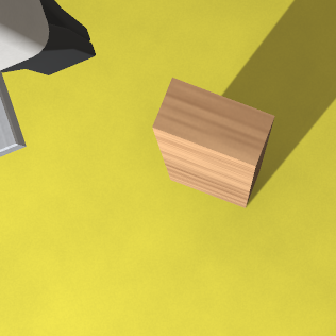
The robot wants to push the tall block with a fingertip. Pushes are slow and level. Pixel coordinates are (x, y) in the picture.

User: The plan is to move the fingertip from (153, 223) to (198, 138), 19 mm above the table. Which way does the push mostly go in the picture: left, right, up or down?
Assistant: up

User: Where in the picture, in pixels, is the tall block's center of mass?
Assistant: (214, 152)

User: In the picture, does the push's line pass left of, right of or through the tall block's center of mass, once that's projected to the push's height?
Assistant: Left of it

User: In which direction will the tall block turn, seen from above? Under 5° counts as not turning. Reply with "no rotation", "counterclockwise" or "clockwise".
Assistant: clockwise
